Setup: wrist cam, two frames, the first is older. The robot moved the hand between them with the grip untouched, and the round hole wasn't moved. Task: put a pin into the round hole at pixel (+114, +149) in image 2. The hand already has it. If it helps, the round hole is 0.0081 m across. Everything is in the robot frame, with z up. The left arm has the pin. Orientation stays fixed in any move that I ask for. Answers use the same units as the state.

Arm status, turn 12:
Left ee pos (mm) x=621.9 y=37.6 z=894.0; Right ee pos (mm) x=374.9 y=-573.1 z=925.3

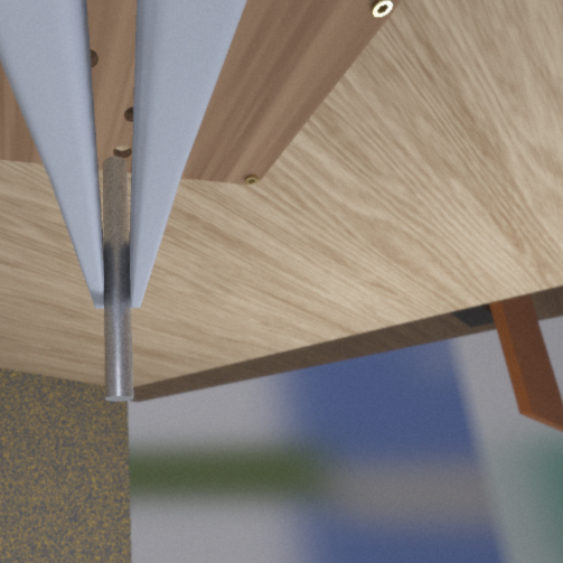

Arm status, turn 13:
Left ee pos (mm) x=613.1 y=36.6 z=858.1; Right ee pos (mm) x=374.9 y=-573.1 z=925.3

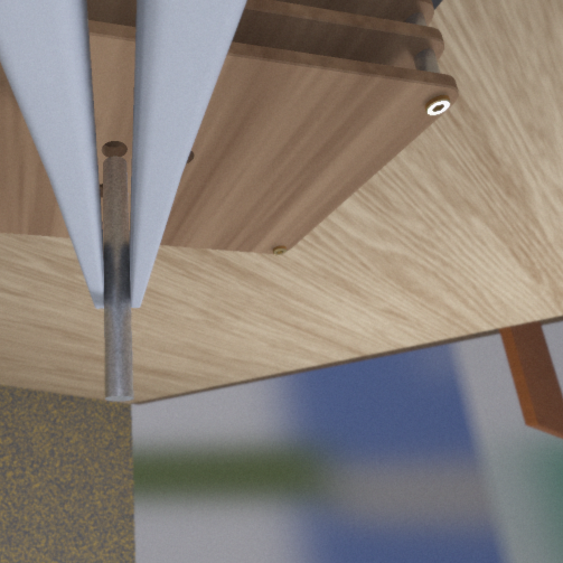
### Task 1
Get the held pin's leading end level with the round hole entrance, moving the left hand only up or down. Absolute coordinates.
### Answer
x=613.1 y=36.6 z=849.1
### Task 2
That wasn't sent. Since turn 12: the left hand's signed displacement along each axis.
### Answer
x=-8.8 y=-1.0 z=-35.9
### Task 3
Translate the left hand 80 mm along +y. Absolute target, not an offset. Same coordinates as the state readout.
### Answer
x=613.1 y=116.6 z=858.1
